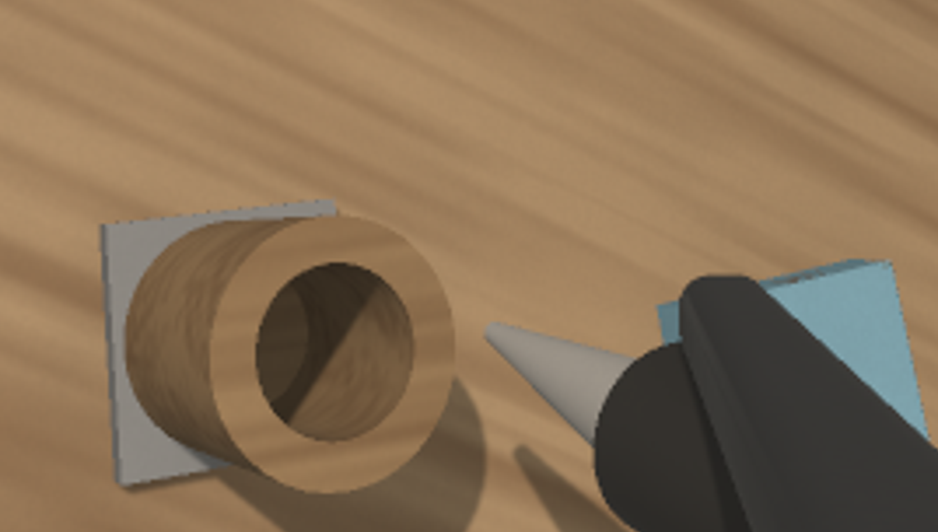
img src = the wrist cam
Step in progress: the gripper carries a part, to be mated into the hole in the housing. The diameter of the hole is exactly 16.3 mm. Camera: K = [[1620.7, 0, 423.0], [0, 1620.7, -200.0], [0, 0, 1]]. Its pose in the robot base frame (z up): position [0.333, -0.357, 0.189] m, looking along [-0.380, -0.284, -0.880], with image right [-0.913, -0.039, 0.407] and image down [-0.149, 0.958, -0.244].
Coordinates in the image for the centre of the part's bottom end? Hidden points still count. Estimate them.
(493, 332)

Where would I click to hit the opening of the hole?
(336, 351)

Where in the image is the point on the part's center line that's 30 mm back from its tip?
(665, 432)

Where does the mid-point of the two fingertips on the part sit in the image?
(720, 450)

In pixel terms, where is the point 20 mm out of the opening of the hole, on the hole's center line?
(421, 363)

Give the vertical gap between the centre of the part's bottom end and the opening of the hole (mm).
2.8 mm

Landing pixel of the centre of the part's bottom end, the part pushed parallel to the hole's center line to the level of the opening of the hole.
(480, 330)

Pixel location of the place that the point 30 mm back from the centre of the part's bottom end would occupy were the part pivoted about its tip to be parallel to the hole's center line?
(656, 348)

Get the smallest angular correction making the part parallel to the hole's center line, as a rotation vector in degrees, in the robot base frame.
[12, 2, 0]

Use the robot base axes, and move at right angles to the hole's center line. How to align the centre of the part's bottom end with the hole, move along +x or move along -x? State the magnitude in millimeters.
+x, 15.3 mm

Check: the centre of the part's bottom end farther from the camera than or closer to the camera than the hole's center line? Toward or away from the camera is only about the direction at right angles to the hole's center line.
Farther

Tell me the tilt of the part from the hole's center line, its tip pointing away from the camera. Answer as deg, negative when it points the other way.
-4

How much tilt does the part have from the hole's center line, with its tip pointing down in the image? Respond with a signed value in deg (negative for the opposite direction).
-12
